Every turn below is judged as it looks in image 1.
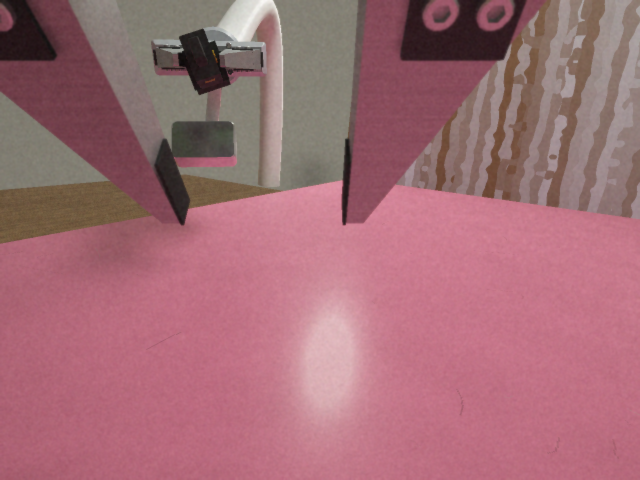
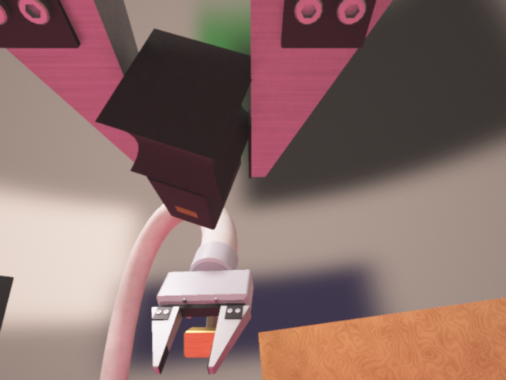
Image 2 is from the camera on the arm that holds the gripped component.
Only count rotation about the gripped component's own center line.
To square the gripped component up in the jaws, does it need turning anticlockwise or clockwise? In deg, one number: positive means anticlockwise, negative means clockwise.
-18.6
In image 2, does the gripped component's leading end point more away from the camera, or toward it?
away
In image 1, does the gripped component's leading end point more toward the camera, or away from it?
toward
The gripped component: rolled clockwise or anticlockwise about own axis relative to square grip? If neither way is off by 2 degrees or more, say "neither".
anticlockwise
